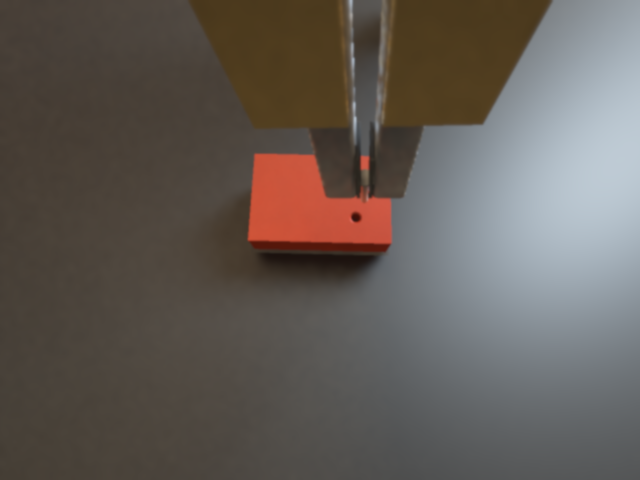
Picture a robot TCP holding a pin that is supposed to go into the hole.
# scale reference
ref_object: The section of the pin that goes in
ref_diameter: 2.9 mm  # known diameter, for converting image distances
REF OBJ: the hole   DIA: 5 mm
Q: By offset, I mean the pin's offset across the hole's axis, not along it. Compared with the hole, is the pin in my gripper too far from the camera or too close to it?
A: It's too close to the camera.
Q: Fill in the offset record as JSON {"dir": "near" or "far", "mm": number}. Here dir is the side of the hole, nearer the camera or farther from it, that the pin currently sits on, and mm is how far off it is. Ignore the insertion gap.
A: {"dir": "near", "mm": 4.0}
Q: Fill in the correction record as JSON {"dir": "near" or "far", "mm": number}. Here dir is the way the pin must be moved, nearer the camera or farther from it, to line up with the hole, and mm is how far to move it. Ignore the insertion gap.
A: {"dir": "far", "mm": 4.0}
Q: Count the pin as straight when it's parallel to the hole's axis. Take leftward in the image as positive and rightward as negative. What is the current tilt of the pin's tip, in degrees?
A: -5°
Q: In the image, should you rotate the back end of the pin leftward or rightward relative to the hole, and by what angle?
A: Rightward, 5°
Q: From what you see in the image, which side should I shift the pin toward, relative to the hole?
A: The left
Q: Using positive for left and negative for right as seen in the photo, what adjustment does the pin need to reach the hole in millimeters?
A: +2.0 mm
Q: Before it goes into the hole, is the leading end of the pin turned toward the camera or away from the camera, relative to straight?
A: away
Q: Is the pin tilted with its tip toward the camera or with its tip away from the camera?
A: It's tilted 2° with its tip away from the camera.
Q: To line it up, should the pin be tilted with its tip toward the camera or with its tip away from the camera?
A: Tilt it 2° with its tip toward the camera.
